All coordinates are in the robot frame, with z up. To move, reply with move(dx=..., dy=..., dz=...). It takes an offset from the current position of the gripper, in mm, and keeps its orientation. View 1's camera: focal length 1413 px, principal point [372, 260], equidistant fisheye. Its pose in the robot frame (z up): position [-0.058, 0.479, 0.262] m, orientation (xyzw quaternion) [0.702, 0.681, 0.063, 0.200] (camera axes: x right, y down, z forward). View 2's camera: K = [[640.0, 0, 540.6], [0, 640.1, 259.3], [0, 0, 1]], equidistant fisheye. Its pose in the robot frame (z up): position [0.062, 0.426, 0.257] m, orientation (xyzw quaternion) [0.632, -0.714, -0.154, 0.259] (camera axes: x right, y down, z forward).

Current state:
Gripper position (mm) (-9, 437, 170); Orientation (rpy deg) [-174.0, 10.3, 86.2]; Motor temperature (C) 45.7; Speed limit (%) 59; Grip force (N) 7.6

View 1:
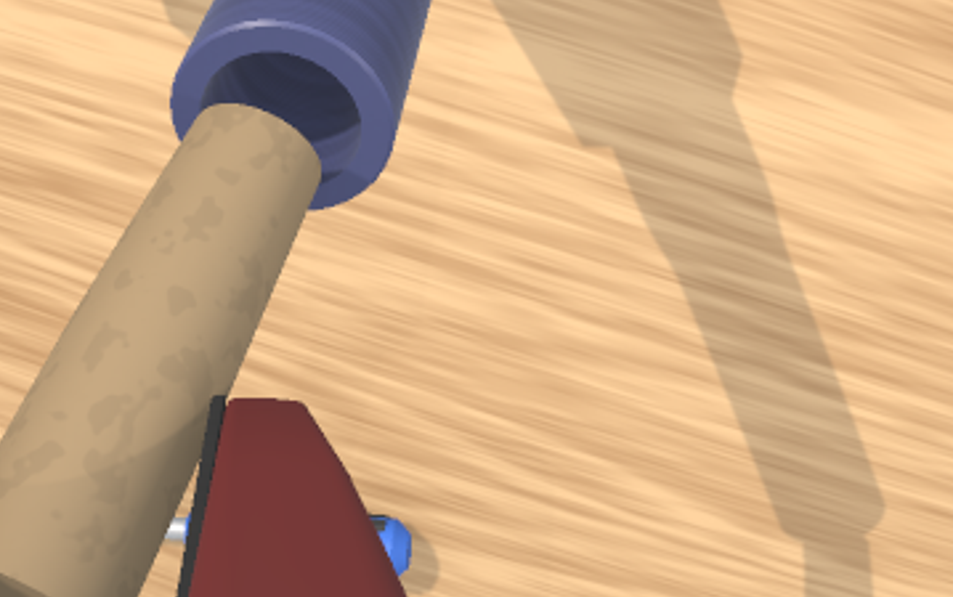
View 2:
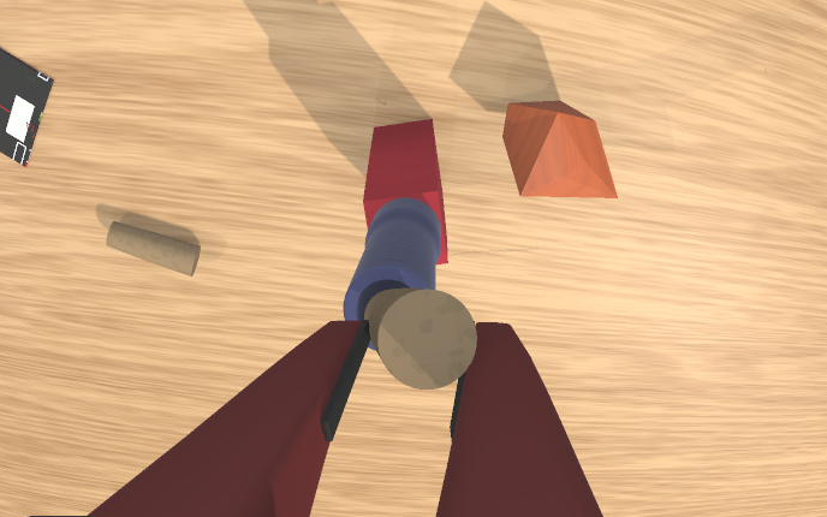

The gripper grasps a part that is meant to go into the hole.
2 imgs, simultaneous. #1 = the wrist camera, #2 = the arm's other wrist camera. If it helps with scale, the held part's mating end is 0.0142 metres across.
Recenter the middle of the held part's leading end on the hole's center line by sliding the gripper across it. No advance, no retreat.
move(dx=0, dy=1, dz=0)
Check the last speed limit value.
59%
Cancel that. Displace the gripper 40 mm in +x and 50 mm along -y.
move(dx=40, dy=-50, dz=0)
